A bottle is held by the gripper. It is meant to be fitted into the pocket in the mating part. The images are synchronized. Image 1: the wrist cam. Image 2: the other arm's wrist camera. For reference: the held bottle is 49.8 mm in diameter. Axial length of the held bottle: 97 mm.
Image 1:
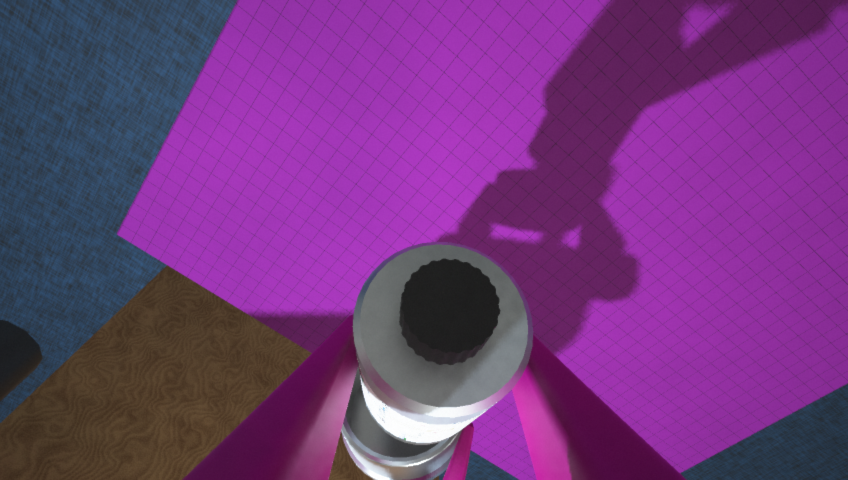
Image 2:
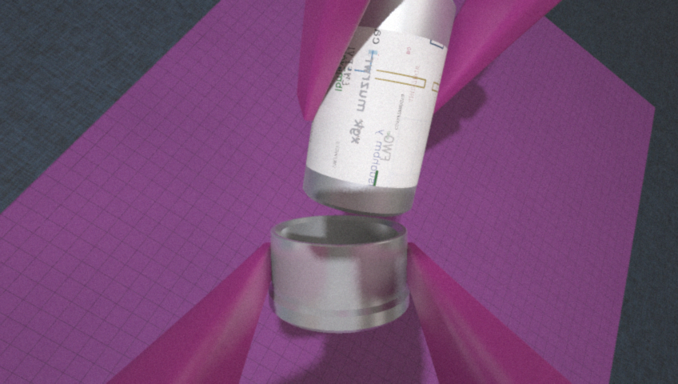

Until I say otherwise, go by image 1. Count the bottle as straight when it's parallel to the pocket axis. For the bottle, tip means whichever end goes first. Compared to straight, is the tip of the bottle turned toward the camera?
No
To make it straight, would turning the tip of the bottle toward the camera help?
Yes
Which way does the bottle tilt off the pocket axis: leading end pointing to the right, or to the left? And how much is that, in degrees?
4.4° left
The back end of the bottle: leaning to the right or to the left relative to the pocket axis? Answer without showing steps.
right
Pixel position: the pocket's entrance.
[401, 394]
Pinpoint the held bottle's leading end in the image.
[421, 382]
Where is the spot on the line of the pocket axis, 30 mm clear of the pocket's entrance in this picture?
[397, 367]
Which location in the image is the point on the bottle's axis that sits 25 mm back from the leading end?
[426, 369]
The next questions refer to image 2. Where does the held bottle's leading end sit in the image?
[356, 199]
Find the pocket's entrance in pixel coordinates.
[338, 227]
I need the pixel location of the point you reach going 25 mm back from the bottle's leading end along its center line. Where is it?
[366, 144]
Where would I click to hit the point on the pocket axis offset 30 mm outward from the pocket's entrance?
[338, 160]
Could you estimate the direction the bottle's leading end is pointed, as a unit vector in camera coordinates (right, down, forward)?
[-0.16, 0.96, 0.24]
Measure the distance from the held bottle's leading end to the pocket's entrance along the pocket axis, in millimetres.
12.2
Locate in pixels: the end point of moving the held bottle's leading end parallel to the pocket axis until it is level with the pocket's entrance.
[356, 225]
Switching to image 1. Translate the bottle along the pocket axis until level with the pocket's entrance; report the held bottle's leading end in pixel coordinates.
[421, 392]
